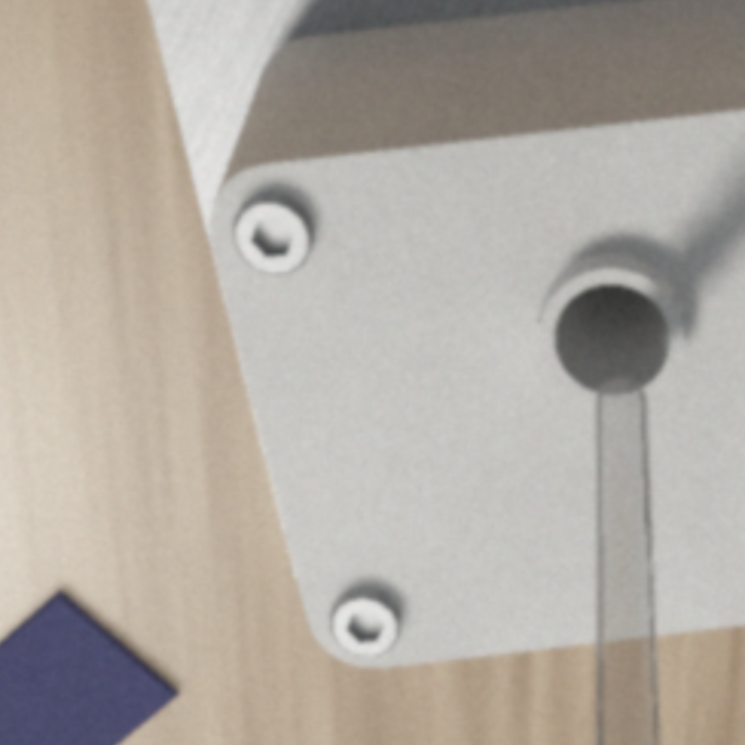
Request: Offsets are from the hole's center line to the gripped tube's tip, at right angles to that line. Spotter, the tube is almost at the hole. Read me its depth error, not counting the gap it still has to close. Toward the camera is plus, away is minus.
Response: -2 mm
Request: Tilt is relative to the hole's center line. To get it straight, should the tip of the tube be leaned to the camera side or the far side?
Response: Lean it 5° to the far side.
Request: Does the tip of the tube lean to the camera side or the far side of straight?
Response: It leans to the camera side, by 5°.
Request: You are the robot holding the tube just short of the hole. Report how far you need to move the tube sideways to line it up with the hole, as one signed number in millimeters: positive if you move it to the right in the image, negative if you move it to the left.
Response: -1 mm
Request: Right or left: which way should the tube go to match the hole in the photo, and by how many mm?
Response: Left, 1 mm
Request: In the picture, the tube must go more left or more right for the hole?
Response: More left
